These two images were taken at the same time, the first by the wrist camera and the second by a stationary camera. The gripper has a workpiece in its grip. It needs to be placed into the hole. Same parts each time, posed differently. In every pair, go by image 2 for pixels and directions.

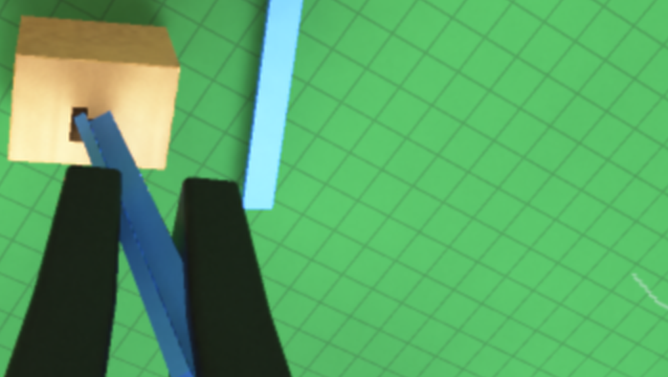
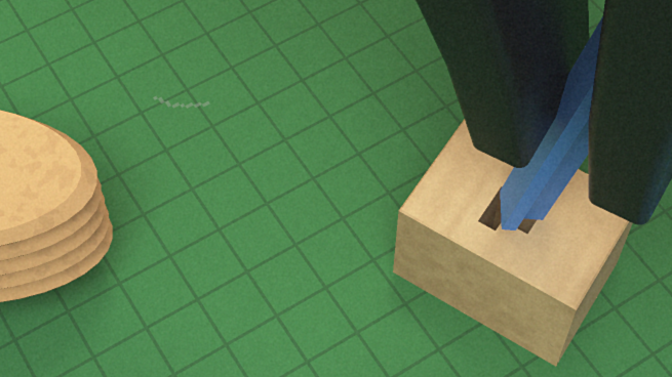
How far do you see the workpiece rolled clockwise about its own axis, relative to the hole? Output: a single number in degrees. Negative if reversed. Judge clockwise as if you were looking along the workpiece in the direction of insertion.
-32

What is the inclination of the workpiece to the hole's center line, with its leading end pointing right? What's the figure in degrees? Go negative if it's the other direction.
-9

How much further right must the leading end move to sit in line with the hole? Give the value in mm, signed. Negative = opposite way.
-1.6

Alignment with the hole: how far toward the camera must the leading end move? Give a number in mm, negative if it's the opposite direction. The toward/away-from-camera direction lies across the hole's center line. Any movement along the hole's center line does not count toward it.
+0.7

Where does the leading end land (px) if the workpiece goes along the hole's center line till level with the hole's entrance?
(521, 214)

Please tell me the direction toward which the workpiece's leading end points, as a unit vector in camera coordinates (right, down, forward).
[-0.13, 0.50, 0.85]

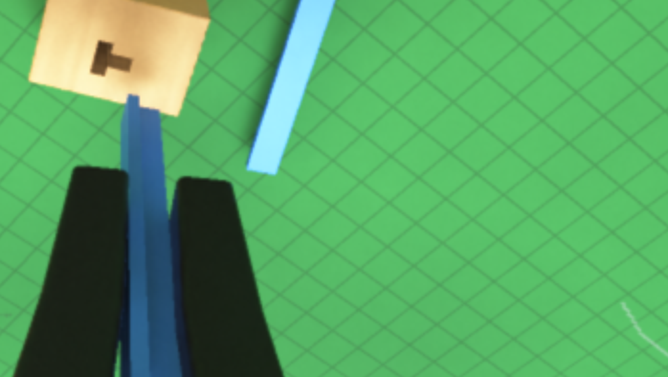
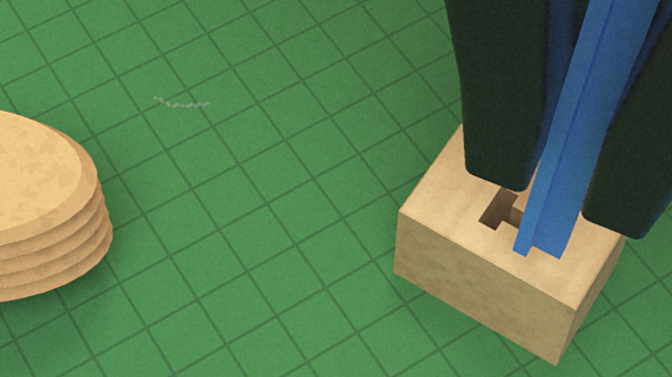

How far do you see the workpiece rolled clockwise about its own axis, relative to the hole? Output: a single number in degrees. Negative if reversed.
-3

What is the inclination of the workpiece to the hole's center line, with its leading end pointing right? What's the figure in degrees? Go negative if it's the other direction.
-2

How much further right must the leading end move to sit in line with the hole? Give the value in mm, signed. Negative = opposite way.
-5.9

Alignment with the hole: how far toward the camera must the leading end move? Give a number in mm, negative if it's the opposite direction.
-7.8

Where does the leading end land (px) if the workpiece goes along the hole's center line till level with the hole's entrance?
(536, 264)

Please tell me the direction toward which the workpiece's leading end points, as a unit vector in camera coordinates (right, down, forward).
[-0.01, 0.55, 0.83]
